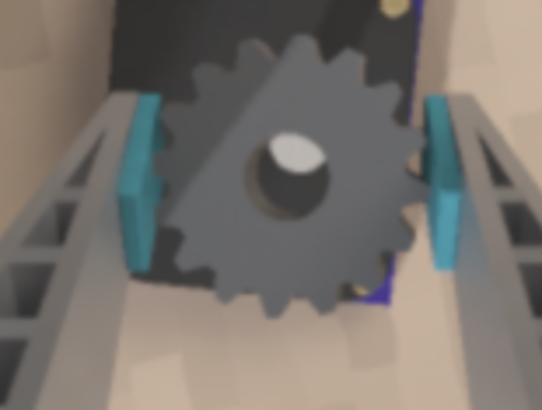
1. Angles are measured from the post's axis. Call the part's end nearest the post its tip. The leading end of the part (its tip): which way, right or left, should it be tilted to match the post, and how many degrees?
Left, 5.2°
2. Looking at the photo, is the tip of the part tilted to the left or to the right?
To the right.
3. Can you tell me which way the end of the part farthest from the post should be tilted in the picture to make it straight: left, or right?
Right
